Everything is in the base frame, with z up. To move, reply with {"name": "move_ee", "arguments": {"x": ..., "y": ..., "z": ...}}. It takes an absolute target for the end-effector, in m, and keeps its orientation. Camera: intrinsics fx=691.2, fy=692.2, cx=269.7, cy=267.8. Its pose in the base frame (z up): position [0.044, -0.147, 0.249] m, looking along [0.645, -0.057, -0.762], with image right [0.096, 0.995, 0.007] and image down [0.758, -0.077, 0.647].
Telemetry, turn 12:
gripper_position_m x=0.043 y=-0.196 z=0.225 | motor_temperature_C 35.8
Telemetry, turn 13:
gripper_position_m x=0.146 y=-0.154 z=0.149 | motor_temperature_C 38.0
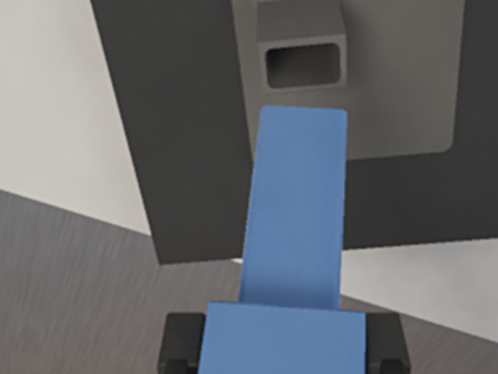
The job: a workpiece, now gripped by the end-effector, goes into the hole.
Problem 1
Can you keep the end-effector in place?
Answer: {"name": "move_ee", "arguments": {"x": 0.146, "y": -0.154, "z": 0.149}}
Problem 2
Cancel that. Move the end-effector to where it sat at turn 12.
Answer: {"name": "move_ee", "arguments": {"x": 0.043, "y": -0.196, "z": 0.225}}
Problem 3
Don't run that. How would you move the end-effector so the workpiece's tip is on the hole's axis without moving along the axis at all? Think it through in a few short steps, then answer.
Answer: Now at x=0.146 y=-0.154 z=0.149
Move by x=0.003 y=0.001 z=0.000
x: 0.146 + 0.003 = 0.149
y: -0.154 + 0.001 = -0.153
z: 0.149 + 0.000 = 0.149
Answer: {"name": "move_ee", "arguments": {"x": 0.149, "y": -0.153, "z": 0.149}}
